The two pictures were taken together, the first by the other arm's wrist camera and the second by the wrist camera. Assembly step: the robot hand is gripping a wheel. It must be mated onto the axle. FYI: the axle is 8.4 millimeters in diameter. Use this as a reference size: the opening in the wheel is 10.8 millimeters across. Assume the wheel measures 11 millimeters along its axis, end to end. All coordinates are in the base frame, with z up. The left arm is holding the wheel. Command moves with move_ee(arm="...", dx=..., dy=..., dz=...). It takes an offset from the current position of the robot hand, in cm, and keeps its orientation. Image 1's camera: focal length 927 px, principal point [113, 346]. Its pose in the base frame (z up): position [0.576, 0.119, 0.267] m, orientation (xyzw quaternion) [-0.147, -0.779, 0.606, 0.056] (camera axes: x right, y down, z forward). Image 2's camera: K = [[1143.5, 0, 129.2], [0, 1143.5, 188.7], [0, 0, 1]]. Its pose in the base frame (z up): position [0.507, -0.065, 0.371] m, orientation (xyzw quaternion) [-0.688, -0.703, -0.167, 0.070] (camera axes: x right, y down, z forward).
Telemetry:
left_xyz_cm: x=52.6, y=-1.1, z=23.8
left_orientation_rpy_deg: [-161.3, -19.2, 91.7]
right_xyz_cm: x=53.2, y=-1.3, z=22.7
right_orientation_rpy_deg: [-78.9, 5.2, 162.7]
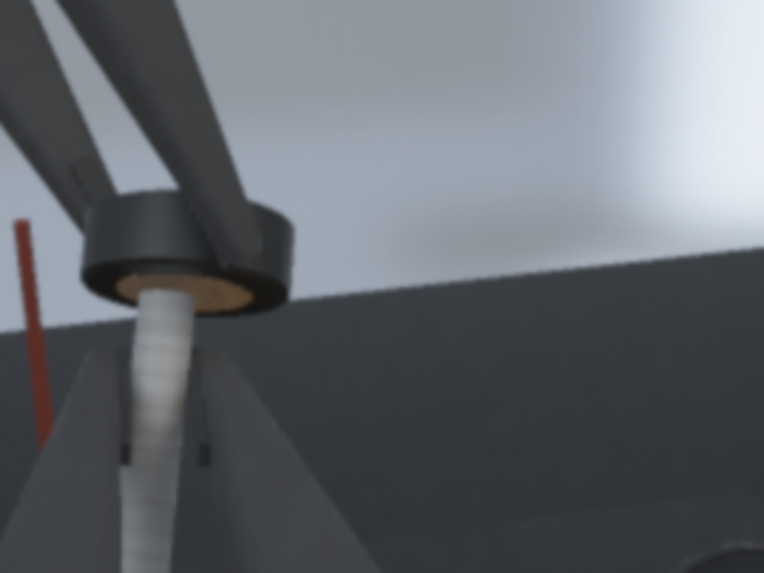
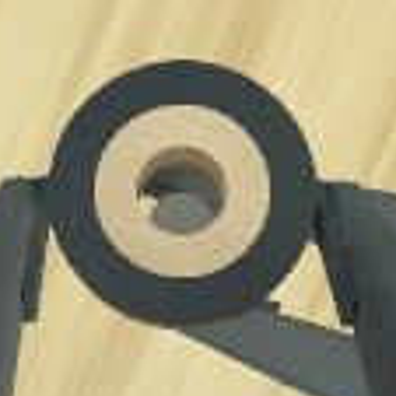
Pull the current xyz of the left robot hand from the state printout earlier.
x=52.6, y=-1.1, z=23.8

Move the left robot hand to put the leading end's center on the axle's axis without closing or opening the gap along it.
move_ee(arm="left", dx=0.2, dy=0.0, dz=0.1)
